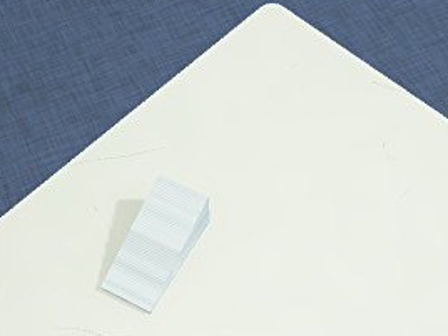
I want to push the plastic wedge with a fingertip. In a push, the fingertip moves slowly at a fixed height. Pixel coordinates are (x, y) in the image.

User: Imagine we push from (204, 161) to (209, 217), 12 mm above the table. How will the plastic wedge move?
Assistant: It slides, and turns clockwise by about 25° (seen from above).
